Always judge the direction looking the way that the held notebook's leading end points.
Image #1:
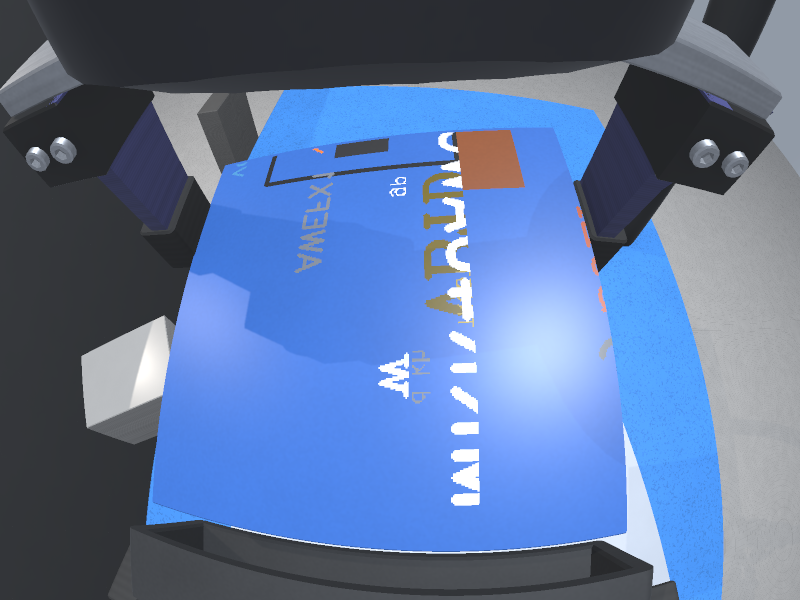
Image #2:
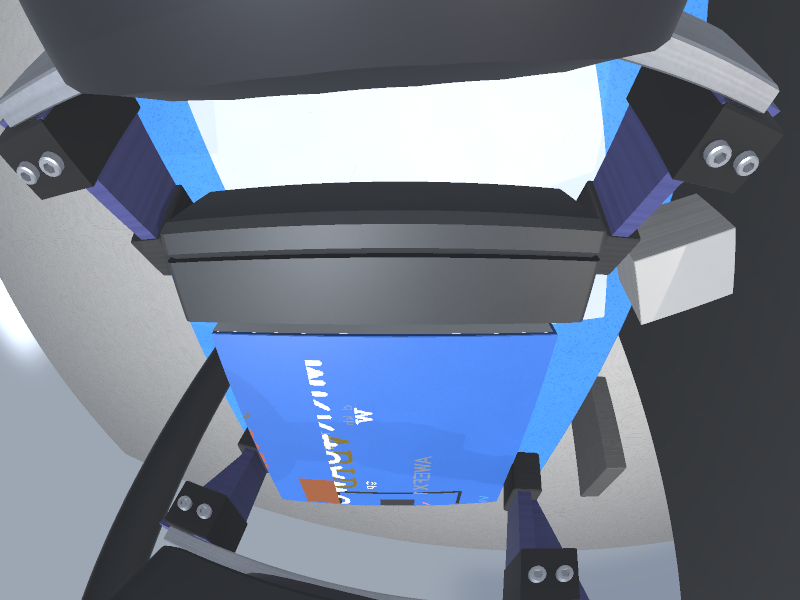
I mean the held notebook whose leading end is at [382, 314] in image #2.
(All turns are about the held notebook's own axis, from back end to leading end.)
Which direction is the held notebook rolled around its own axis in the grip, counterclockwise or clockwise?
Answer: clockwise
